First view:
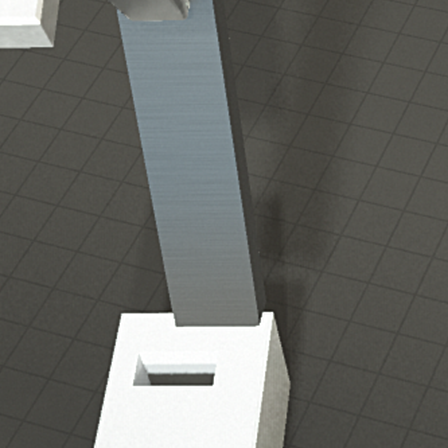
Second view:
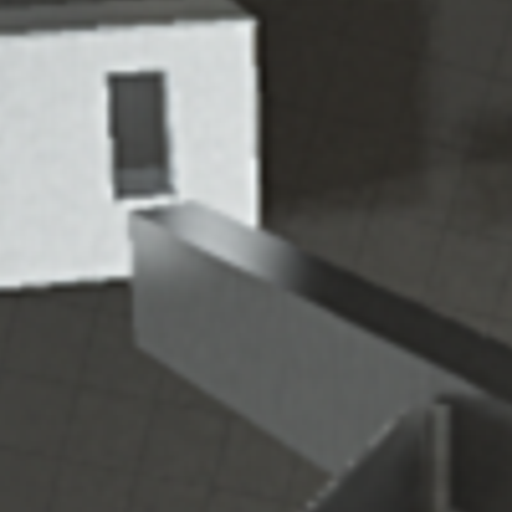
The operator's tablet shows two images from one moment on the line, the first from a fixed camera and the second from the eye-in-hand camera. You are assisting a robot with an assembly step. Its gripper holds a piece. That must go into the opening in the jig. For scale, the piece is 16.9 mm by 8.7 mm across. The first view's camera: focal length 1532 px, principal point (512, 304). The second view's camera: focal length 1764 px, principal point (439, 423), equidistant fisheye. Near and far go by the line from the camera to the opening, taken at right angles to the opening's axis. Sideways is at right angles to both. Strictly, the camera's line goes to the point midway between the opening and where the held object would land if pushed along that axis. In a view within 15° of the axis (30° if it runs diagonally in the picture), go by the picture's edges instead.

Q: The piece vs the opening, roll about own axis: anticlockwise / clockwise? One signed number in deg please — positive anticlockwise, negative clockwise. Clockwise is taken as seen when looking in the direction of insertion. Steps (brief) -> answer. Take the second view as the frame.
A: Across its tip, its midline runs from (160, 204) to (167, 338)
Matched to the opening, that would run from (160, 204) to (167, 338)
So it's rolled about 0°
Answer: 0

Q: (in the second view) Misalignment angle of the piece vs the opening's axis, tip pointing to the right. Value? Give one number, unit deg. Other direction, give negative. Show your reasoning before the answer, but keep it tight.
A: Tip at (164, 272)
50 mm back along its center line: (377, 390)
If it were straight, that would be at (231, 416)
The difference has a component of 151.6 px to the right
At about 10.21 px/mm, that's 151.6 / 10.21 = 14.8 mm
Its tail end leans asin(14.8 / 50) = 17° that way, so its tip points to the left
Answer: -17

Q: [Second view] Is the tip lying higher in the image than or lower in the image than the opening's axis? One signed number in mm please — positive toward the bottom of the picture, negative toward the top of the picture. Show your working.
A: Tip at (164, 272), opening at (142, 135)
Gap along the axis ≈ 19.2 mm
Pushed straight in, it lands at (145, 232)
Its miss has a component of 97.1 px toward the bottom of the picture
Scale that way ≈ 7.44 px/mm
Offset = 97.1 / 7.44 = 13.1 mm
Answer: 13.1
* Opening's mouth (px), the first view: (175, 368)
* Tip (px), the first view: (221, 314)
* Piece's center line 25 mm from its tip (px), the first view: (204, 208)
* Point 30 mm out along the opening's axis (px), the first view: (145, 280)
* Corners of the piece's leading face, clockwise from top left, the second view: (127, 210), (193, 199), (199, 331), (135, 344)
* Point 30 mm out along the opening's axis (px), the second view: (172, 187)
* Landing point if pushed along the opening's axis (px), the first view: (237, 369)
